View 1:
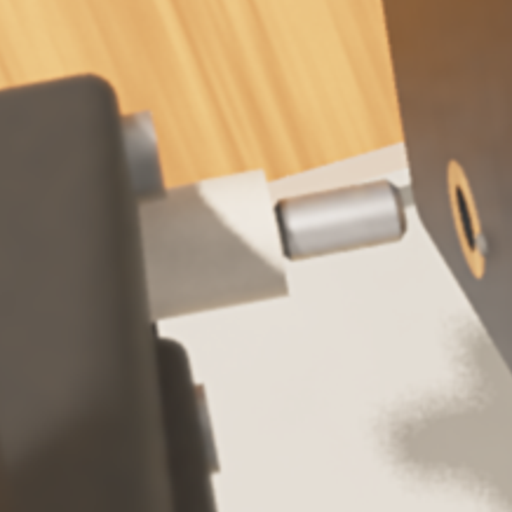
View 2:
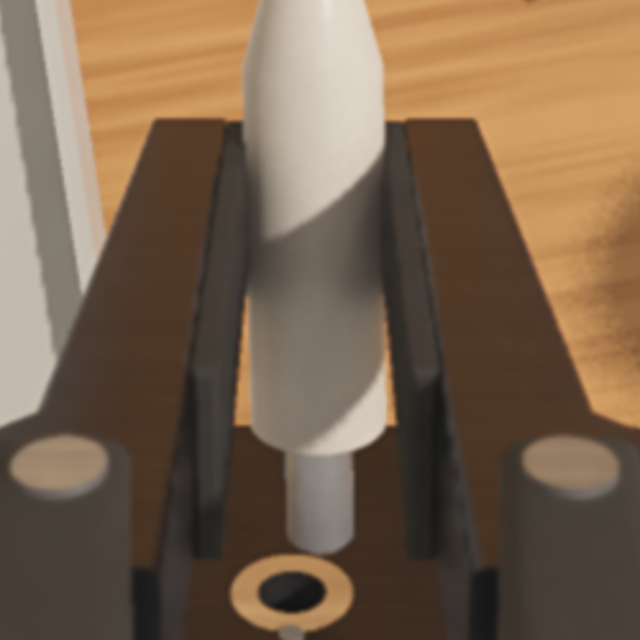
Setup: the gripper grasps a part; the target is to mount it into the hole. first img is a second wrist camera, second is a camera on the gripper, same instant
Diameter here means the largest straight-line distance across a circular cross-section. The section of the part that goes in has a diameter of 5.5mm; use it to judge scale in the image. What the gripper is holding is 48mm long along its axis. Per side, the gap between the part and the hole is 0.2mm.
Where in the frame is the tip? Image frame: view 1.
(402, 208)
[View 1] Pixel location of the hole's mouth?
(465, 218)
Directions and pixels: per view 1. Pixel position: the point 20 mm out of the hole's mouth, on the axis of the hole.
(238, 260)
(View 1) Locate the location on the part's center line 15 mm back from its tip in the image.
(230, 241)
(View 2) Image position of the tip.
(320, 541)
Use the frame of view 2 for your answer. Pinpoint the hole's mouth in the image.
(291, 592)
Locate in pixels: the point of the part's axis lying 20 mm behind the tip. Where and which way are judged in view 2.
(316, 316)
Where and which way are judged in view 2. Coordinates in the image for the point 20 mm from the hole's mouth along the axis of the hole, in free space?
(291, 374)
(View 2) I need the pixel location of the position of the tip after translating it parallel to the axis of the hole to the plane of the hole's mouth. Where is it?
(320, 599)
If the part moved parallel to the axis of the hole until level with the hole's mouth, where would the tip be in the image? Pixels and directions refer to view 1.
(464, 196)
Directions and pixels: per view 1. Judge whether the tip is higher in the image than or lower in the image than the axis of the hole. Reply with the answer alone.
Higher
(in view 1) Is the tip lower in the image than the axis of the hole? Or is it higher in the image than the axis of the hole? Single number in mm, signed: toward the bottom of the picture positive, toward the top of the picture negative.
-1.8
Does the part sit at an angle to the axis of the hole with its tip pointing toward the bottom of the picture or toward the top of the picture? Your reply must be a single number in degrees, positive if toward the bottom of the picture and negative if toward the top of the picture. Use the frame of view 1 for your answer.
0
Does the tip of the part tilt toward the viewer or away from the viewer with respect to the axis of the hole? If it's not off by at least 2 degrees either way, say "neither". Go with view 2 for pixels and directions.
neither
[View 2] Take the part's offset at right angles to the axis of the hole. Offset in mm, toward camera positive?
1.0 mm
